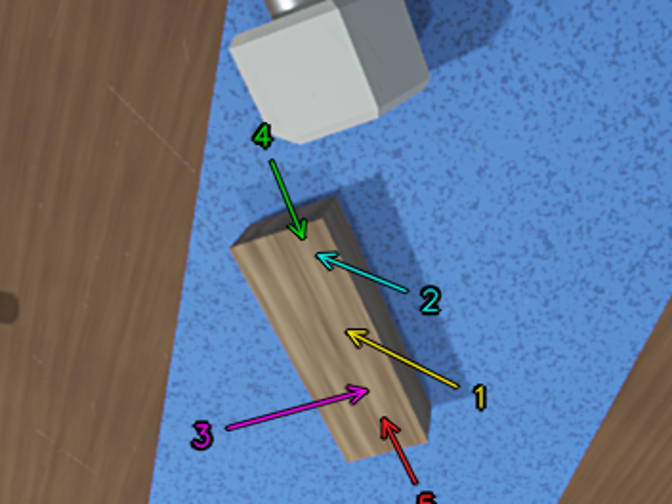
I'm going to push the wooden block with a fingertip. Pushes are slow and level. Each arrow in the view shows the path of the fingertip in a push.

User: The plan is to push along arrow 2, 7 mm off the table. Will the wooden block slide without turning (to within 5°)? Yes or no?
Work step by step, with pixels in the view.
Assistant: The push goes from (406, 291) to (318, 255).
In the view, it goes mostly left.
The center of mass is at (341, 336). Projected to the push's height, it's at (344, 329).
The push's line passes above the center of mass.
Pushing left, above the center of mass, turns it counterclockwise.
Answer: No
